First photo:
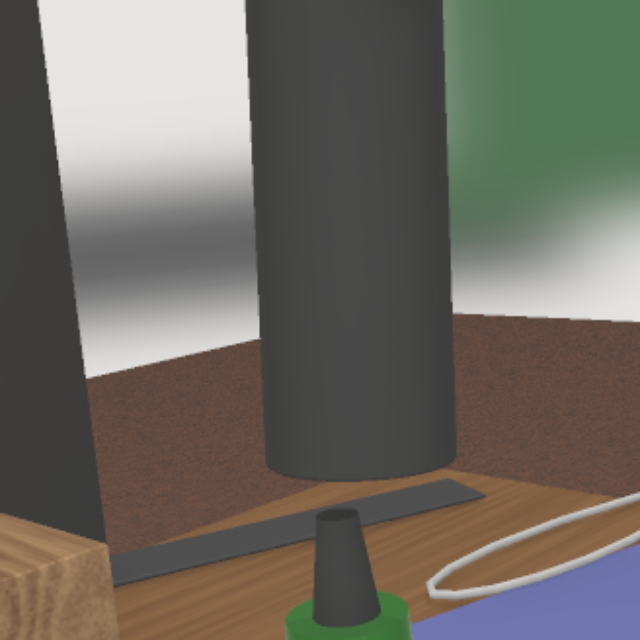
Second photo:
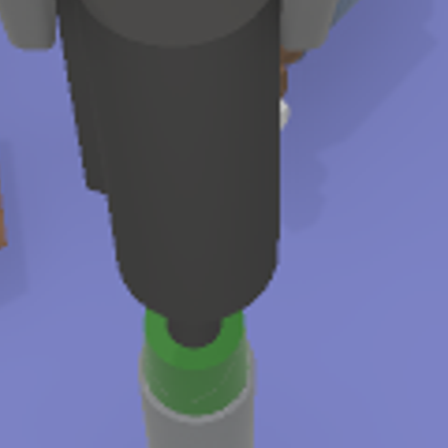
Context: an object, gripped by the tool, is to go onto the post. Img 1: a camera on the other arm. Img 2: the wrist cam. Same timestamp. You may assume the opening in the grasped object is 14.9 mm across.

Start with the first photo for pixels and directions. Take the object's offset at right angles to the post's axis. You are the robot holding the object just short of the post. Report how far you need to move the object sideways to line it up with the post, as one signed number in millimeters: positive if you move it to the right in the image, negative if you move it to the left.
-2.9 mm

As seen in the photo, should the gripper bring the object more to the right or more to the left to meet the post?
It should bring it more to the left.

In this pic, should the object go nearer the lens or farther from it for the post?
Nearer

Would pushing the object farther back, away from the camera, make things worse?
Yes

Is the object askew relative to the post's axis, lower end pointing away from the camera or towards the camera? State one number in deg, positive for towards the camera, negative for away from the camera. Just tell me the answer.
3

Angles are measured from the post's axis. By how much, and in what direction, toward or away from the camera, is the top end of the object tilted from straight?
3° away from the camera
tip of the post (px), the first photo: (337,514)
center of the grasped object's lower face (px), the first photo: (361,460)
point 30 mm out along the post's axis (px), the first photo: (306,209)
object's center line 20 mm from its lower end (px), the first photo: (353,257)
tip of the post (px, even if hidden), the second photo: (192,290)
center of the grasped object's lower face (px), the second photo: (197,250)
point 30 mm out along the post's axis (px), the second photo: (186,179)
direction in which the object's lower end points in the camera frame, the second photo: [0.03, 0.45, 0.89]
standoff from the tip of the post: 4.9 mm
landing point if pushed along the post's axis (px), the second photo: (198,267)
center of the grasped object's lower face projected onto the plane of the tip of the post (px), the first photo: (366,508)

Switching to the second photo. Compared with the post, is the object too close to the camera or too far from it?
Too far

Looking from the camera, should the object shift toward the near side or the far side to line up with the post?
Near side

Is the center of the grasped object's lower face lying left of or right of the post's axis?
right
